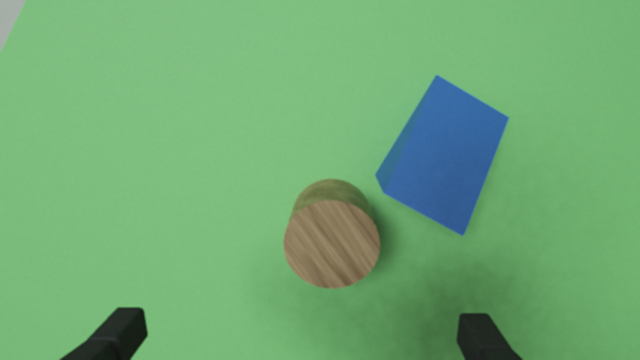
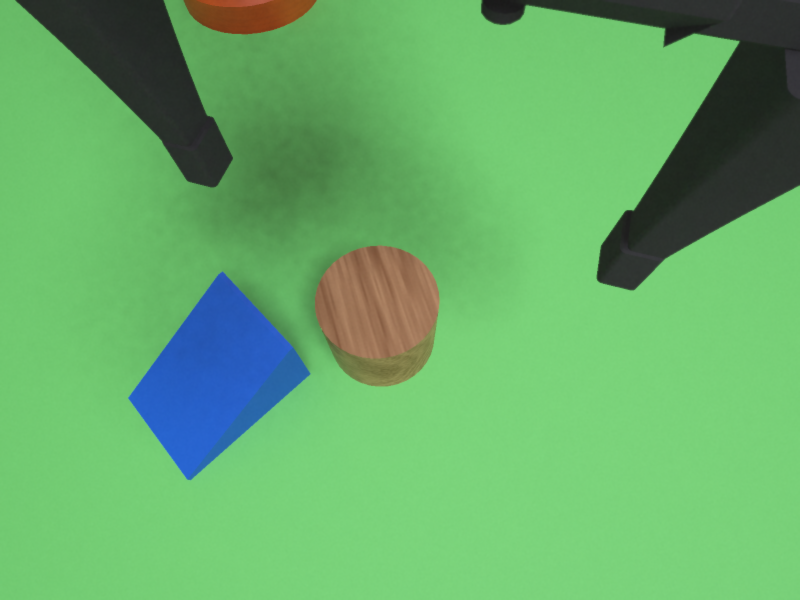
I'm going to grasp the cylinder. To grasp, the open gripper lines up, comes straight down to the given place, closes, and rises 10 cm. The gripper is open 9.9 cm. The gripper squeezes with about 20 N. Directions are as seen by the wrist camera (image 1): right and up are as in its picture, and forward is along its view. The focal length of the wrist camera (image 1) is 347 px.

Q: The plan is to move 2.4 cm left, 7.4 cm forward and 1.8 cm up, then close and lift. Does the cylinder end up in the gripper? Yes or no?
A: No
